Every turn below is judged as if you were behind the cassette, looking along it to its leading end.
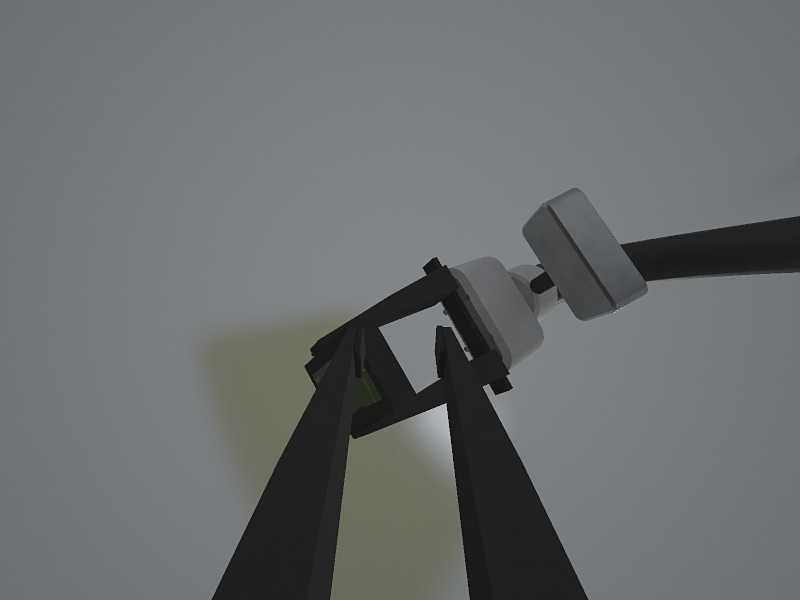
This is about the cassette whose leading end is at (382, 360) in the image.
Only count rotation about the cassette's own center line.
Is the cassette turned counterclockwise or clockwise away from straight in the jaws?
Clockwise
